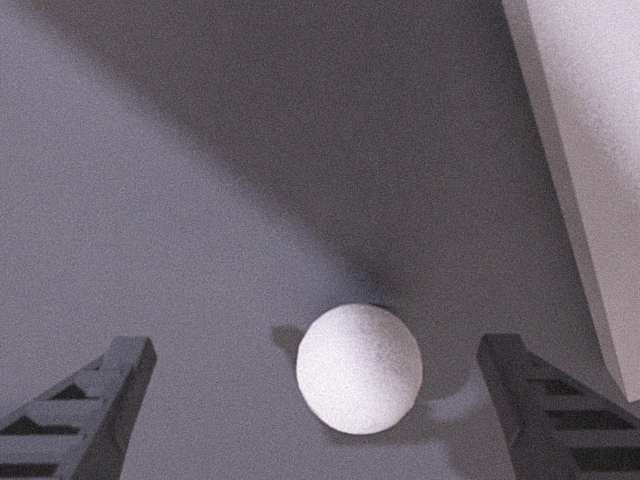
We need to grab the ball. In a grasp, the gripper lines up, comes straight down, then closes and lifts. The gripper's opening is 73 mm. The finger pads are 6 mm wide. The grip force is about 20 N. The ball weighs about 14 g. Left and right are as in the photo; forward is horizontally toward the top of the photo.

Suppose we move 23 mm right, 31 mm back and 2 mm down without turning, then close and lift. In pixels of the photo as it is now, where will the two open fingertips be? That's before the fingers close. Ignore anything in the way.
[269, 415] and [538, 413]

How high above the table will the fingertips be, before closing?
30 mm

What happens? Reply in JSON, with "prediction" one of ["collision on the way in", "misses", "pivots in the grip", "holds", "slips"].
{"prediction": "slips"}
